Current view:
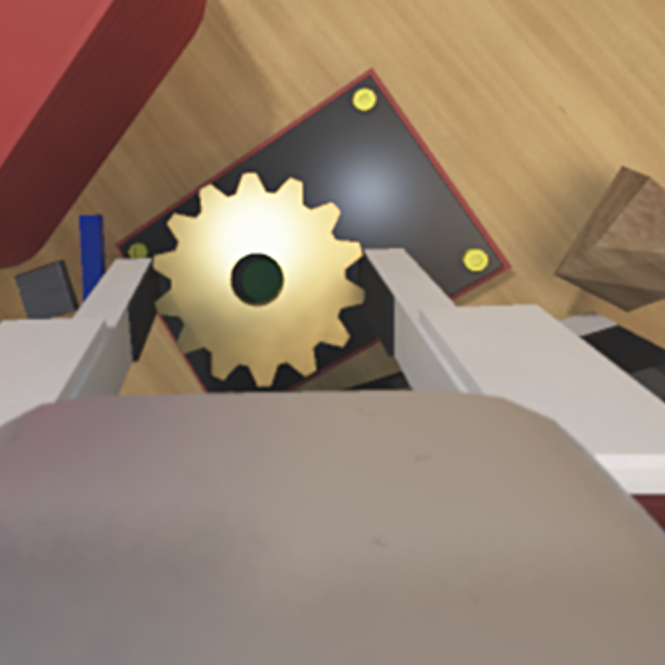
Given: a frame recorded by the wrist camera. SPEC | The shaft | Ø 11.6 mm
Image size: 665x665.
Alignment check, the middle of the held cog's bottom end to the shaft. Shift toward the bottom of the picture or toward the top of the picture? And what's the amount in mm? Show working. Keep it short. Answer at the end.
Leading end at (256, 276), shaft at (262, 281)
Gap along the axis ≈ 8.7 mm
Pushed straight on, it lands at (262, 272)
Its miss has a component of 8.7 px toward the top of the picture
Scale that way ≈ 3.57 px/mm
Offset = 8.7 / 3.57 = 2.4 mm
=> 2.4 mm down

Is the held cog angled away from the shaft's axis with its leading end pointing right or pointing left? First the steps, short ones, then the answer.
Leading end at (256, 276)
10 mm back along its center line: (256, 278)
If it were straight, that would be at (250, 281)
The difference has a component of 6.8 px right
At about 3.95 px/mm, that's 6.8 / 3.95 = 1.7 mm
Its tail end leans asin(1.7 / 10) = 10° that way, so its leading end points left
=> left

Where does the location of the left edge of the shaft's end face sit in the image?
(242, 280)

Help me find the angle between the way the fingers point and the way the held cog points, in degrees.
14

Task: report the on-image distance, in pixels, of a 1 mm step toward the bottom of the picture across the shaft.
3.6
